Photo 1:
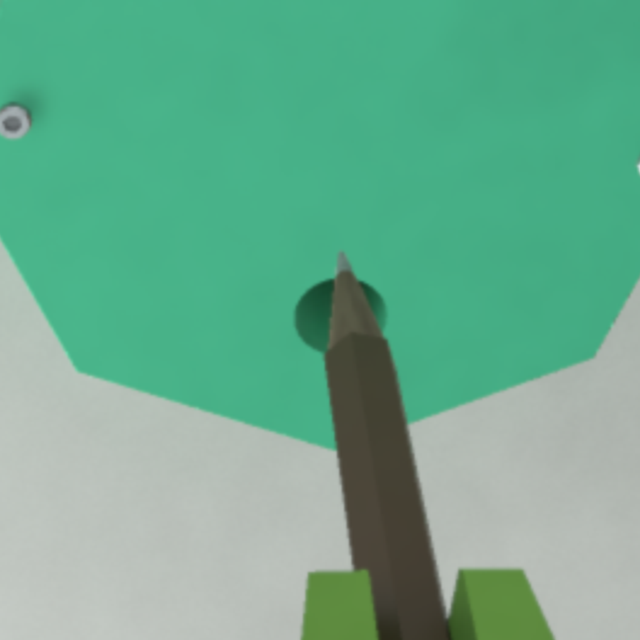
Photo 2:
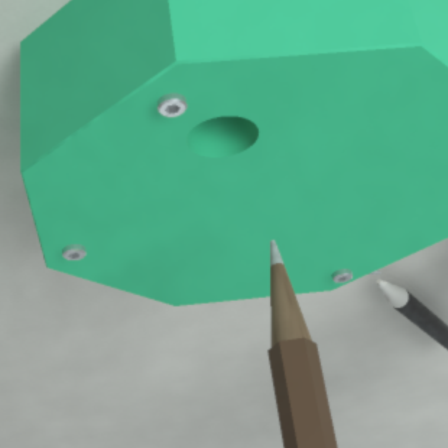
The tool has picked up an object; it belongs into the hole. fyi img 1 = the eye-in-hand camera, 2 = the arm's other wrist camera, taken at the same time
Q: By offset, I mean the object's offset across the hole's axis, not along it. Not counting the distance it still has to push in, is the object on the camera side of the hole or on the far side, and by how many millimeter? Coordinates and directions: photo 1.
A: On the camera side, 16.7 mm.
